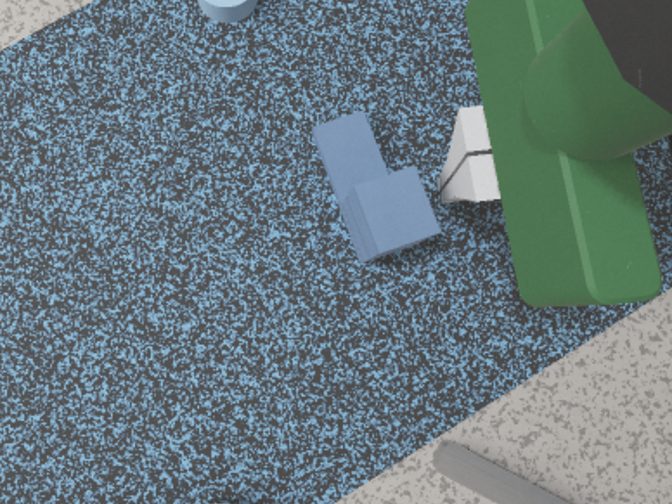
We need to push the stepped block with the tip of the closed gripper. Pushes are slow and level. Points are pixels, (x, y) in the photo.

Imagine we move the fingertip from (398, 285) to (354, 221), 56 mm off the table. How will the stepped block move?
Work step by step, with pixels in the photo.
In the photo, it goes mostly up.
The center of mass is at (378, 206). Projected to the push's height, it's at (388, 197).
The push's line passes left of the center of mass.
Pushing up, left of the center of mass, turns it clockwise.
Answer: It slides, and turns clockwise by about 30° (seen from above).
